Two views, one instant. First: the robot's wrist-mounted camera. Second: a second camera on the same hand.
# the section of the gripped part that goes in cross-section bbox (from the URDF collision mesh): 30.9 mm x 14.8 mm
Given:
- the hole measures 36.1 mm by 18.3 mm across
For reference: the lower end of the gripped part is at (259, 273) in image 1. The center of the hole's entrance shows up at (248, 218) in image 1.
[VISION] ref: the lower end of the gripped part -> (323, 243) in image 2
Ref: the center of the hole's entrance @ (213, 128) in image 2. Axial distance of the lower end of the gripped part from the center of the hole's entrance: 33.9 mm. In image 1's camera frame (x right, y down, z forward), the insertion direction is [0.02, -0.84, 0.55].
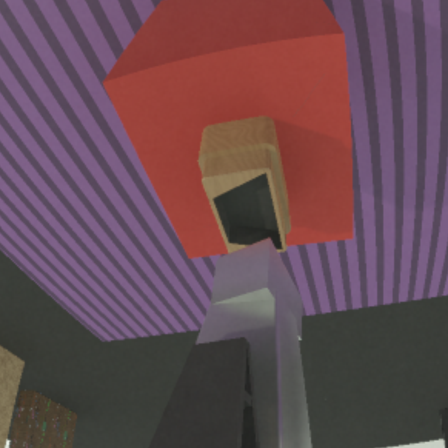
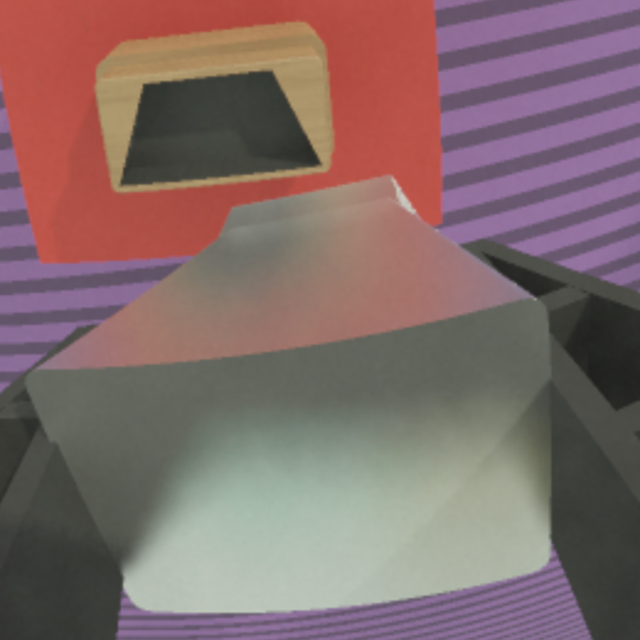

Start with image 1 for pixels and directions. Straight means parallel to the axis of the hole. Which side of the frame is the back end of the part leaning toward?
Left
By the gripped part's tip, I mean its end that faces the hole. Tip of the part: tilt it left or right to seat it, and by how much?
Left by 4.3°
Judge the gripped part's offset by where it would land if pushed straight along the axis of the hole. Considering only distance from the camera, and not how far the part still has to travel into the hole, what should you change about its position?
Move it farther from the camera
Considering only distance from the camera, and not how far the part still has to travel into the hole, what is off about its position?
It is too close to the camera
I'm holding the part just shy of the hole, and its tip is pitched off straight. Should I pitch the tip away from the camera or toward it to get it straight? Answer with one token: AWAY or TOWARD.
AWAY
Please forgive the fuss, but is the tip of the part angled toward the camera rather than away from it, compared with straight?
Yes
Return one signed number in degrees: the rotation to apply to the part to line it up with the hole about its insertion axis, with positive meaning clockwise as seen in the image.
7.5
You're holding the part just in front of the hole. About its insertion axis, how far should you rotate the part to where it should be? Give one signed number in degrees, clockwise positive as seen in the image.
+7.5°
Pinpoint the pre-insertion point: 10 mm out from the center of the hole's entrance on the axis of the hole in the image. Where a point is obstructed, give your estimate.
(247, 241)
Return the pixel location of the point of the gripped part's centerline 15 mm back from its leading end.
(255, 330)
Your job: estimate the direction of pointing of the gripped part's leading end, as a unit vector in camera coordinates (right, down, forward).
[0.09, -0.91, 0.41]
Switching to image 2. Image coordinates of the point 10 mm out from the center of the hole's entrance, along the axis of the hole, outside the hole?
(211, 147)
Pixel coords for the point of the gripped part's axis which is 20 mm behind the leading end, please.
(319, 323)
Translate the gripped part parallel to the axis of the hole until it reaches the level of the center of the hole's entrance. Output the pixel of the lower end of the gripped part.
(298, 152)
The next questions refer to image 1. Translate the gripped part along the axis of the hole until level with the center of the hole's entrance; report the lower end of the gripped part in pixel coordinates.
(258, 183)
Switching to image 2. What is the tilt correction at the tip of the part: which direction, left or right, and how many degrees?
Left, 7.6°
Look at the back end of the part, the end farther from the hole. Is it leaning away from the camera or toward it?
Toward it
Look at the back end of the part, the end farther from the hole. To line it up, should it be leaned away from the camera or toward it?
Away
